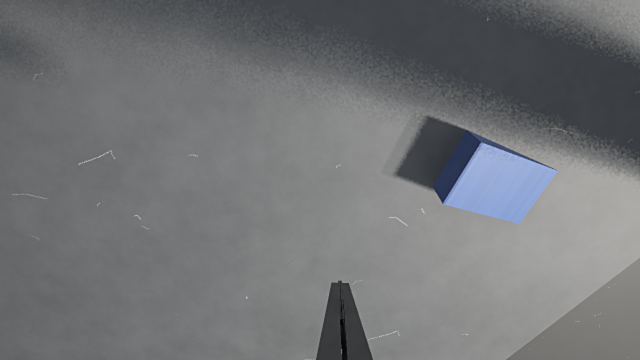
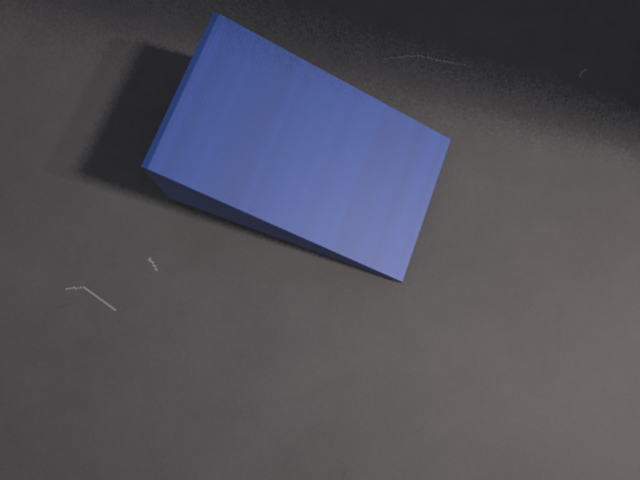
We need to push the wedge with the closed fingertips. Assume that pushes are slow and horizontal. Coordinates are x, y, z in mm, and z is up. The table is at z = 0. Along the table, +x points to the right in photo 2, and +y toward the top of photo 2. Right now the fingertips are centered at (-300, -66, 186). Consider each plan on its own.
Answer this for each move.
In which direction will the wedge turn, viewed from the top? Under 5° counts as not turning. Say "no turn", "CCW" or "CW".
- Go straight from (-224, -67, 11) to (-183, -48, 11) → CW
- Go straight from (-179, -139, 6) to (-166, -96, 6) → CCW
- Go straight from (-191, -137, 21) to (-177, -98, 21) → no turn
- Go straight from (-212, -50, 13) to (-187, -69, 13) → no turn
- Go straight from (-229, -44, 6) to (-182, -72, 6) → no turn
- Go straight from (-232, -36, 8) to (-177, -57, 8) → CW
